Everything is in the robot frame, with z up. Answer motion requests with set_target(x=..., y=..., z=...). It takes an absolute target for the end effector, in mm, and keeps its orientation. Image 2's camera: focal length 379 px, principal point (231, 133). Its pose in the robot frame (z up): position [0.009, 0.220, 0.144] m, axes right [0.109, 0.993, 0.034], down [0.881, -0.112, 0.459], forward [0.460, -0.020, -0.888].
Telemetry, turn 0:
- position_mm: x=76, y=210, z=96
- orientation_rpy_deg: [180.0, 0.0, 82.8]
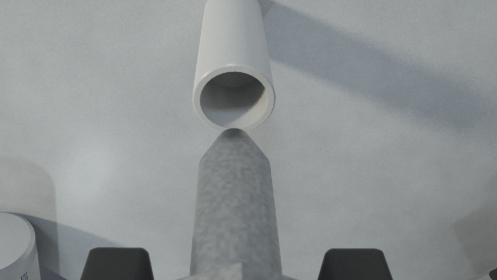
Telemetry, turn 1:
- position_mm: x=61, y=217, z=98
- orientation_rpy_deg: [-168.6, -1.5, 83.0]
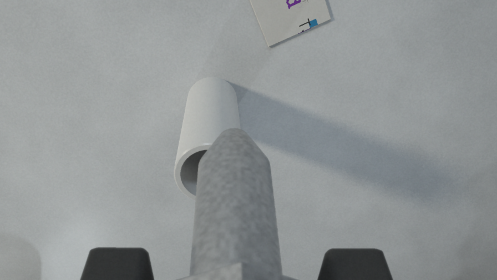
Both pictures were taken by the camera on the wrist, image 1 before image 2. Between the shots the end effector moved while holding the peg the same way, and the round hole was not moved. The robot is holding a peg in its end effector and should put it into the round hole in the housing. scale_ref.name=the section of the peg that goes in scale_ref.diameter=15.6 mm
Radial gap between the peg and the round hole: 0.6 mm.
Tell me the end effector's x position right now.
61 mm
